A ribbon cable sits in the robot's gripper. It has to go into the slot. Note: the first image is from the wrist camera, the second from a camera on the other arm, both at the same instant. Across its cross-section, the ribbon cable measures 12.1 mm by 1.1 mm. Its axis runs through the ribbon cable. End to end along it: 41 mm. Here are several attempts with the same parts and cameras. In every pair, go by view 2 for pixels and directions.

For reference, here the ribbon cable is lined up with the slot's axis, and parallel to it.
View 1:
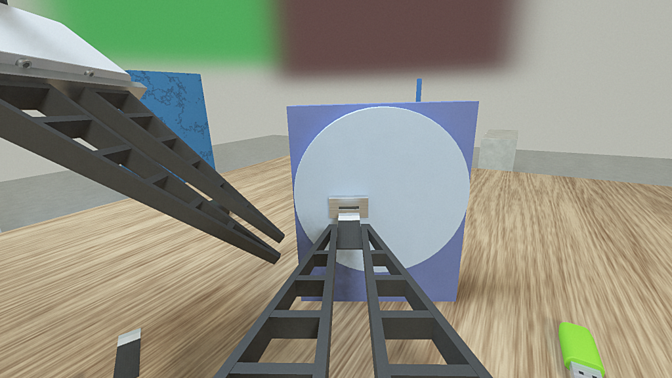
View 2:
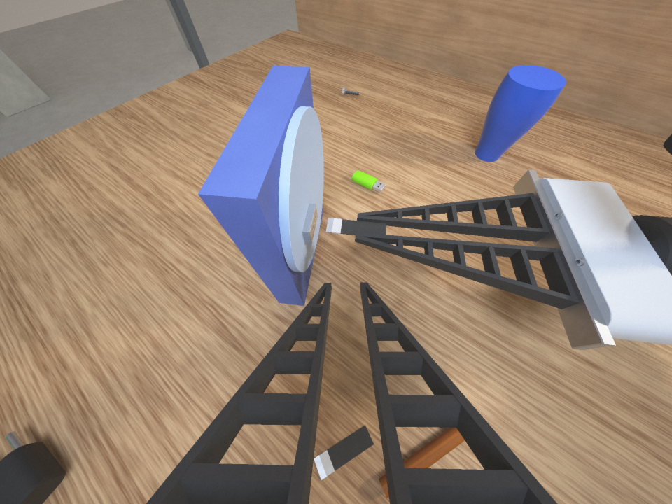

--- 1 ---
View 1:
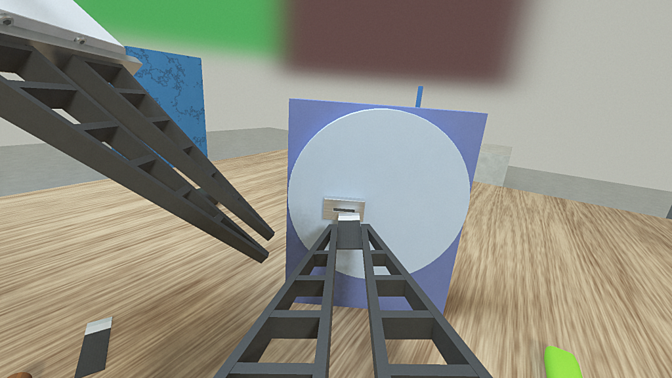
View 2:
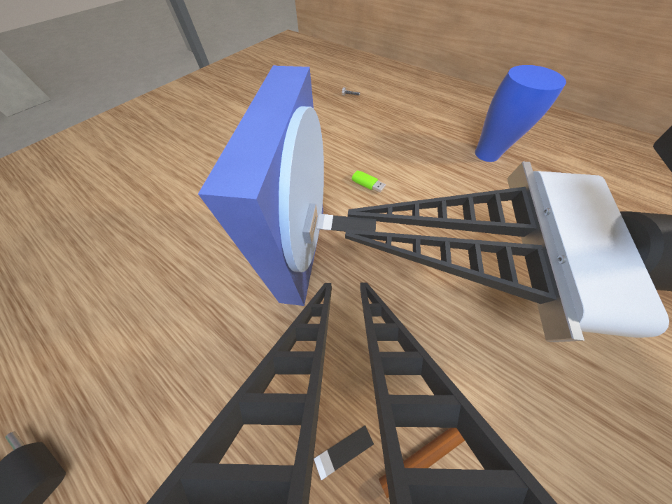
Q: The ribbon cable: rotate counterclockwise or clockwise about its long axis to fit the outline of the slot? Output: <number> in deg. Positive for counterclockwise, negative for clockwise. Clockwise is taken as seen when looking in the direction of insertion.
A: -6
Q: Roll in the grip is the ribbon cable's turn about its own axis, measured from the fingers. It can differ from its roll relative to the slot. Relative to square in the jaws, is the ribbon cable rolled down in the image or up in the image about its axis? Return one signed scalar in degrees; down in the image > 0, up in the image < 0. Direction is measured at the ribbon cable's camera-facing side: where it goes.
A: 0
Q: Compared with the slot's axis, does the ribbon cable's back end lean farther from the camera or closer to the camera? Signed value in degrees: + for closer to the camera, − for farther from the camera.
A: 0
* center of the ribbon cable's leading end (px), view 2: (318, 221)
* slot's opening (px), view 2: (314, 223)

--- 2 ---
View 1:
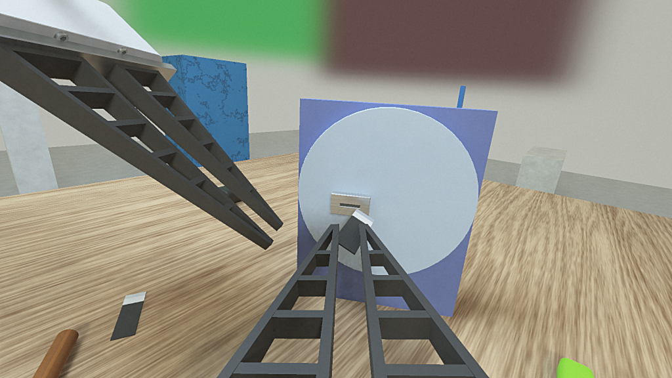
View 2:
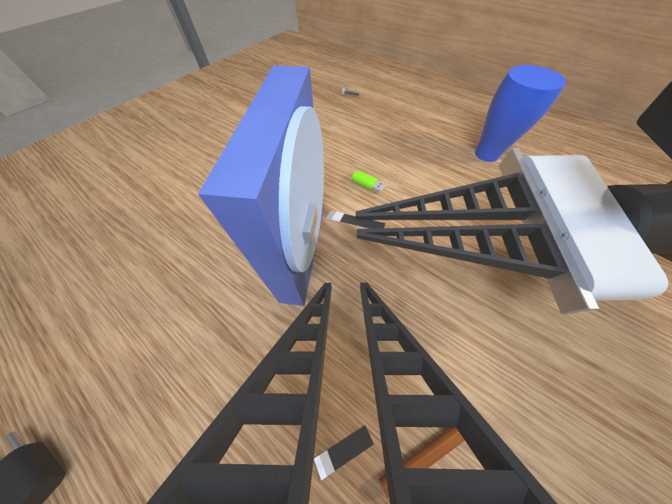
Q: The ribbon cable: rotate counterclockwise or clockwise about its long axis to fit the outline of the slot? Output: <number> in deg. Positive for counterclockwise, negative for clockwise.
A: 25
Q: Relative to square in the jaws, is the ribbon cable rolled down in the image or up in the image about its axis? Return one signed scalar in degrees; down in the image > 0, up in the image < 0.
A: -30
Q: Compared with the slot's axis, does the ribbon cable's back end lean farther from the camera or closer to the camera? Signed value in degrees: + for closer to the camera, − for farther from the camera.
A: 6
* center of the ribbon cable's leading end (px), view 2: (328, 214)
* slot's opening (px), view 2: (314, 223)

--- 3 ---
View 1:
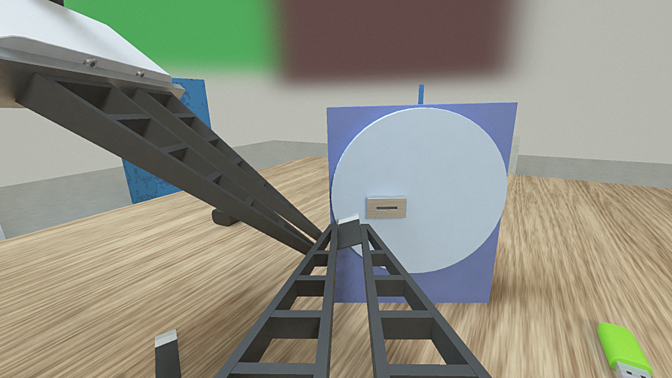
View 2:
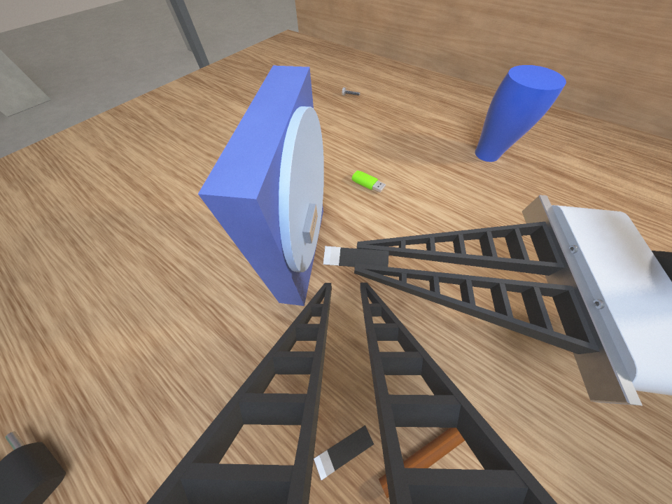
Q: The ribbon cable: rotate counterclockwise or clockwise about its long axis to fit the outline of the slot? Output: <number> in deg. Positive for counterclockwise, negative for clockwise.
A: -16
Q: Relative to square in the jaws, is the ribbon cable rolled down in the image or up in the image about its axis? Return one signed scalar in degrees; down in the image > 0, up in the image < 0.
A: 16
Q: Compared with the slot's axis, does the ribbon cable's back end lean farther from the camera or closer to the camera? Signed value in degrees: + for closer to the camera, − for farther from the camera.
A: 2
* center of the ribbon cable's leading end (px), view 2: (324, 255)
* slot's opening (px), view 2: (314, 223)

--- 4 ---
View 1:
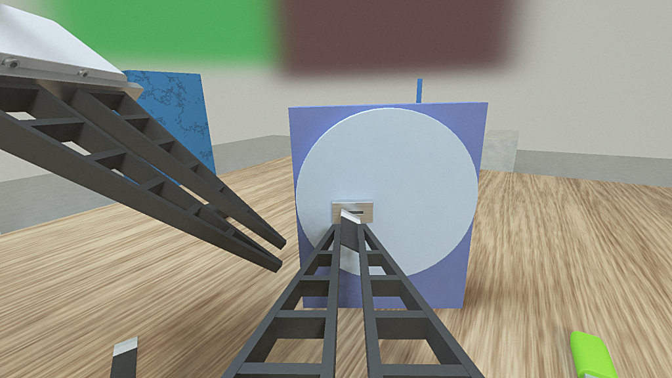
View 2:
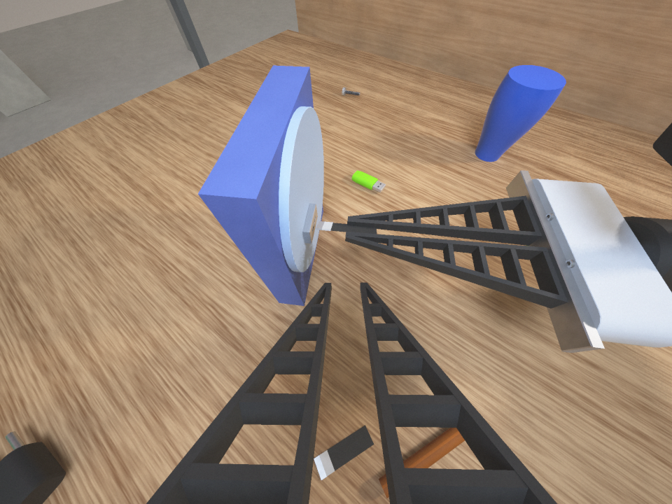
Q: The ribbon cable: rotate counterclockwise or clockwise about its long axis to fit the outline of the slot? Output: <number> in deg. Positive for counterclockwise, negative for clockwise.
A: 29
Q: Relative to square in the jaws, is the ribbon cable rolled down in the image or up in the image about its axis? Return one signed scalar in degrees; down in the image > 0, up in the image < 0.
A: -29
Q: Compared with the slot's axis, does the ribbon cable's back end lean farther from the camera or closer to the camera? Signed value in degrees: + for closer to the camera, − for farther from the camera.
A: 0
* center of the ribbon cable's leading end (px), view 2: (317, 225)
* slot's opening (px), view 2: (314, 223)
